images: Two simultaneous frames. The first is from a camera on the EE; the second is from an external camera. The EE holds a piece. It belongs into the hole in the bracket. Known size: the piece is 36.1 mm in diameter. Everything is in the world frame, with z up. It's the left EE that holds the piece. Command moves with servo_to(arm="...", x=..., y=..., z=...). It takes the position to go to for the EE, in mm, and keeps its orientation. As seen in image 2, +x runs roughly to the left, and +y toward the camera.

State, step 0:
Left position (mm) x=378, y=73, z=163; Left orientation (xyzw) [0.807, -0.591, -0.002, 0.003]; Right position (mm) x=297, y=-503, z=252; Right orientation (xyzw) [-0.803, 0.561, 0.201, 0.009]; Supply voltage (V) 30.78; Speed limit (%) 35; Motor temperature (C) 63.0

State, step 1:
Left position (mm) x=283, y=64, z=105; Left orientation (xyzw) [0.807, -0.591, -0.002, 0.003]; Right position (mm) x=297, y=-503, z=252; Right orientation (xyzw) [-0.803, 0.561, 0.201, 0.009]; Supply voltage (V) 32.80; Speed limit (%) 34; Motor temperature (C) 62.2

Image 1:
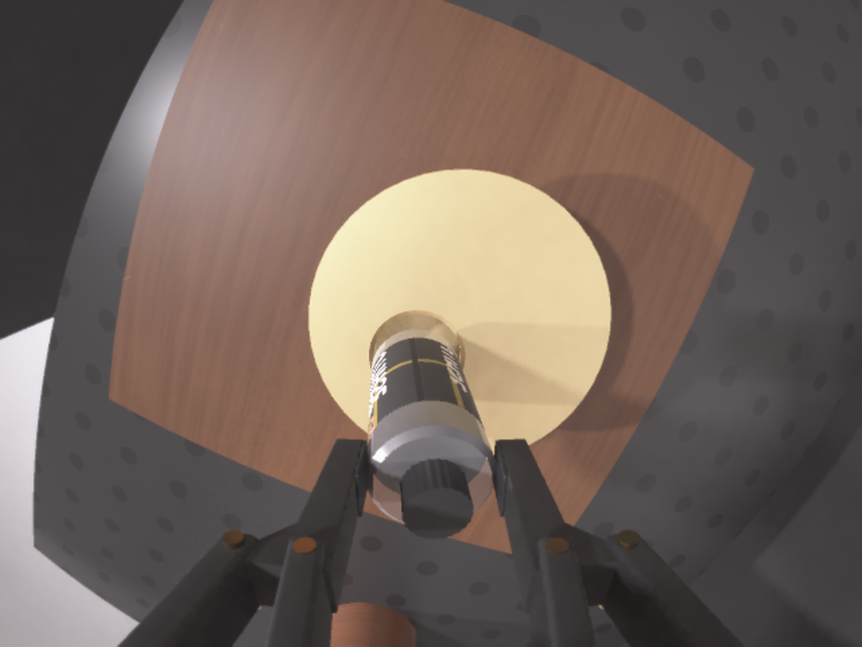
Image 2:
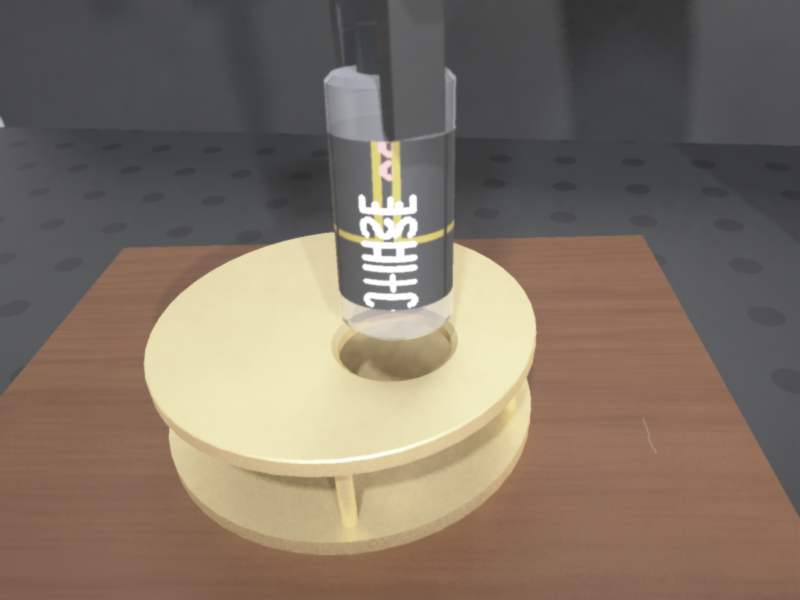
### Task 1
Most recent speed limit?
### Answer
34%
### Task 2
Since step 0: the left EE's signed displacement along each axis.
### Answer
x=-95, y=-9, z=-58
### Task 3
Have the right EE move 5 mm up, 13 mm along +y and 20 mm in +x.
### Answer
servo_to(arm="right", x=317, y=-490, z=257)
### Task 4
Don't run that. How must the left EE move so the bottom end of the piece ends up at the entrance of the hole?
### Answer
servo_to(arm="left", x=284, y=64, z=95)
